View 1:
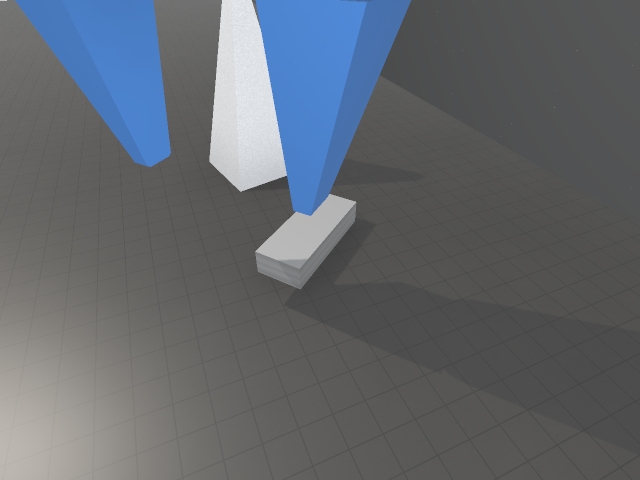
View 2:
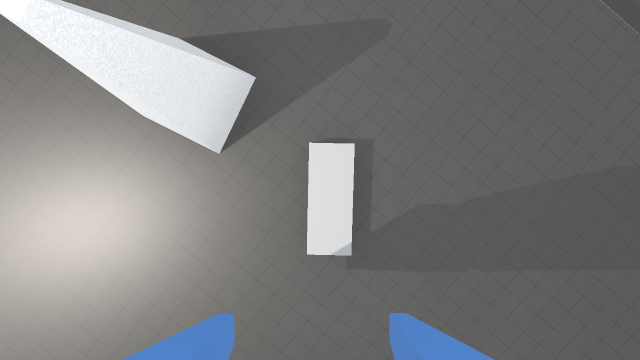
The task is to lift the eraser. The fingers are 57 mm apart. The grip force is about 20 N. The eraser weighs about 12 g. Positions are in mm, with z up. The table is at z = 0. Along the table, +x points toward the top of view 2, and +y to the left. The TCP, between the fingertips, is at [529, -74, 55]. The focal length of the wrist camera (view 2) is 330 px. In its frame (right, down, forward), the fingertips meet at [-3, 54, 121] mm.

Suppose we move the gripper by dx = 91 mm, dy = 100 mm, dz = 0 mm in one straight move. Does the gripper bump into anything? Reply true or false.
true

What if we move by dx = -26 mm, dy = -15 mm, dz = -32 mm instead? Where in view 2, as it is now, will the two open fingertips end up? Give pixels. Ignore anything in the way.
[285, 345] and [406, 345]

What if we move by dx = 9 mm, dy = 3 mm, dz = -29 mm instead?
[244, 276] and [370, 276]

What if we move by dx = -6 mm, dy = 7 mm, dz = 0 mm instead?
[216, 344] and [370, 343]

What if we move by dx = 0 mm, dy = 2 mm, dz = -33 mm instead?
[247, 291] and [370, 291]

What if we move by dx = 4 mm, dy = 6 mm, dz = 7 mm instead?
[211, 326] and [376, 325]
